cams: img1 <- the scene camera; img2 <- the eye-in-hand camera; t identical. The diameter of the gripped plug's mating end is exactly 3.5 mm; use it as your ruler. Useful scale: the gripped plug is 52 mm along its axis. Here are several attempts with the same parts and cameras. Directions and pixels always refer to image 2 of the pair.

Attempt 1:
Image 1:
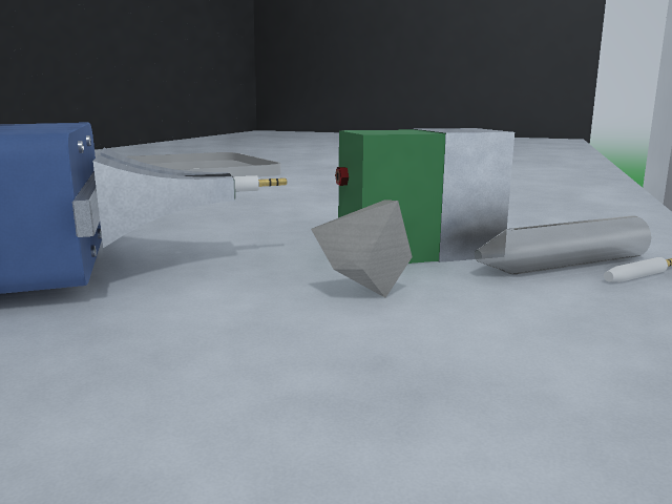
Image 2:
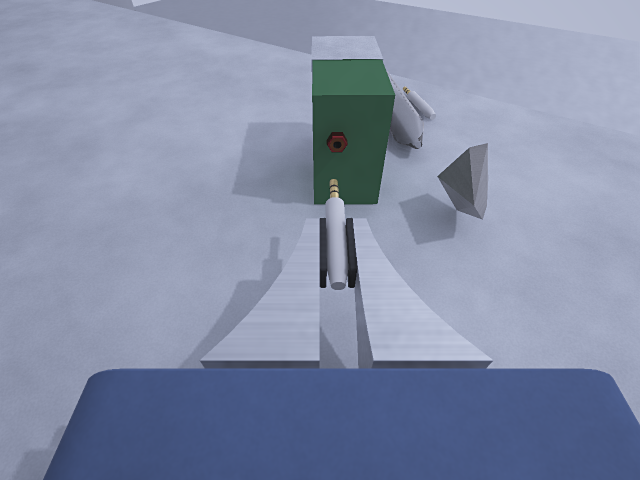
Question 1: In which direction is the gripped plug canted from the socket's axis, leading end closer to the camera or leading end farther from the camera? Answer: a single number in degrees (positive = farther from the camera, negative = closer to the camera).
-1
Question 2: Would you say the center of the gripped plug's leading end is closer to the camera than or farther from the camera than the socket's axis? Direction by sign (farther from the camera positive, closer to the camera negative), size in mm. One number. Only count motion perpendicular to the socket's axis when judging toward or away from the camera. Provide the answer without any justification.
+1.8
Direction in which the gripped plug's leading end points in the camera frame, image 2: [0.00, -0.74, 0.67]

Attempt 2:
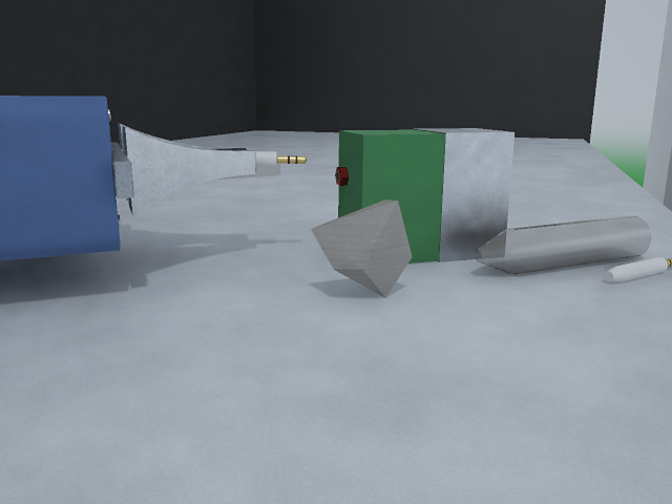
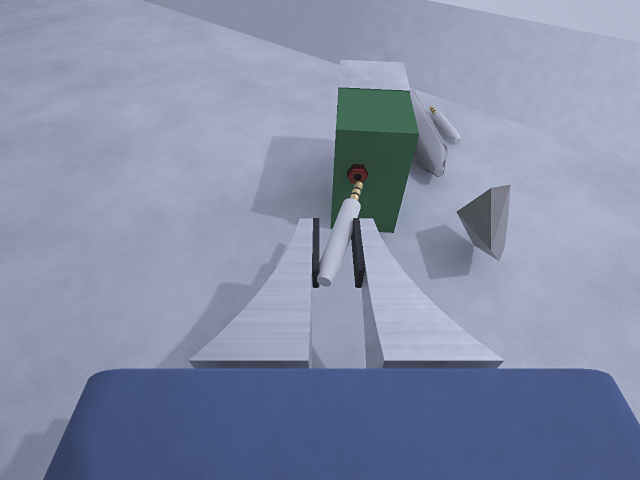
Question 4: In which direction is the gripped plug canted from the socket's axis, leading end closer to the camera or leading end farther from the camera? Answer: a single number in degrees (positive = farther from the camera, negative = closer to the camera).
+2
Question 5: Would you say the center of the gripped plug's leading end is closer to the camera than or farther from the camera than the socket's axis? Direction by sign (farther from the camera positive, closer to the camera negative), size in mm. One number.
-8.2
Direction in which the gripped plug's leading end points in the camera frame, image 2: [0.29, -0.70, 0.66]

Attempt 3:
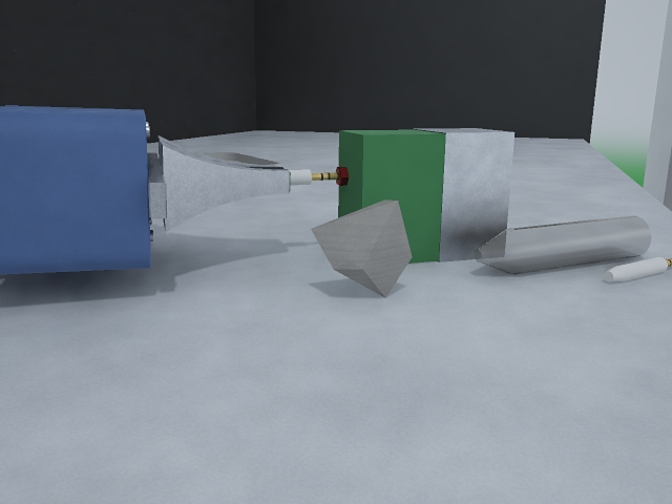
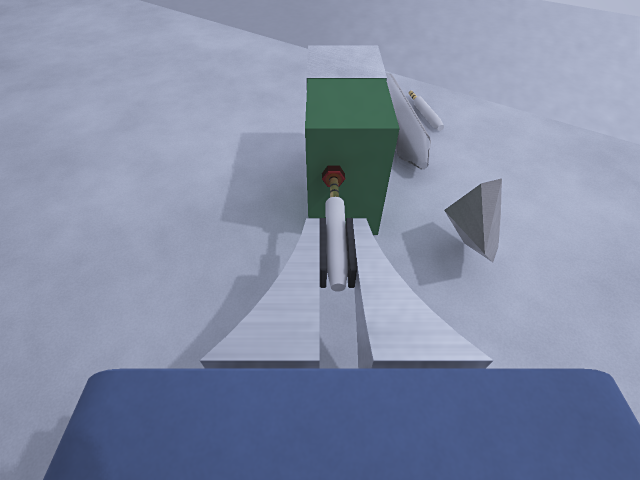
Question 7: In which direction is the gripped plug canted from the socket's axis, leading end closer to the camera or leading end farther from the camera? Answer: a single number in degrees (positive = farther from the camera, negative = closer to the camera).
0
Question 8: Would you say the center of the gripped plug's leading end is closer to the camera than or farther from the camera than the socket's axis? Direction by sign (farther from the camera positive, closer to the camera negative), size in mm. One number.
-0.1
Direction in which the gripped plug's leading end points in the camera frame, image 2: [0.00, -0.77, 0.64]

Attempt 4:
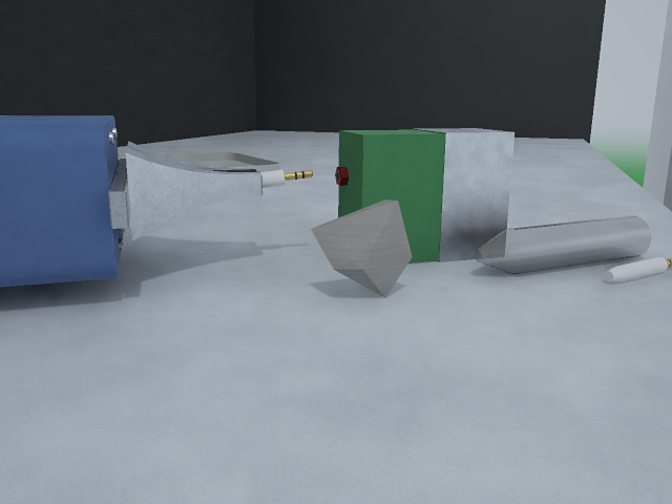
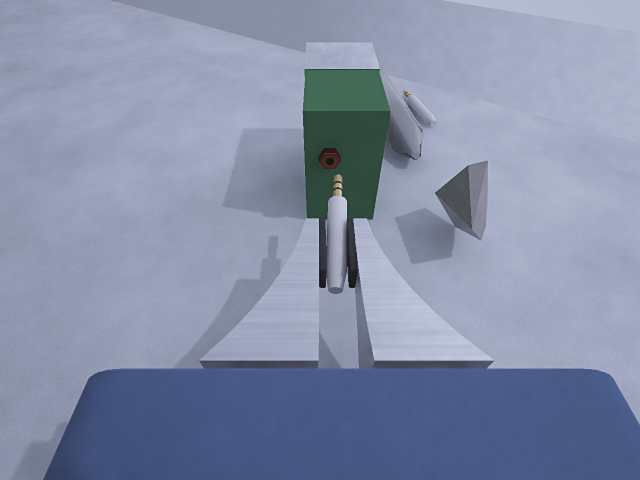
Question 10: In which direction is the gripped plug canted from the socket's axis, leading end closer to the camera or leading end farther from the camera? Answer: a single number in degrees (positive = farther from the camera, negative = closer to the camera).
-6
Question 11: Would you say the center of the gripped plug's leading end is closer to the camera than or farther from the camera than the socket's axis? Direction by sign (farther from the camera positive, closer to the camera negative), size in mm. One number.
-1.9
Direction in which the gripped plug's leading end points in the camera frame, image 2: [0.05, -0.81, 0.59]
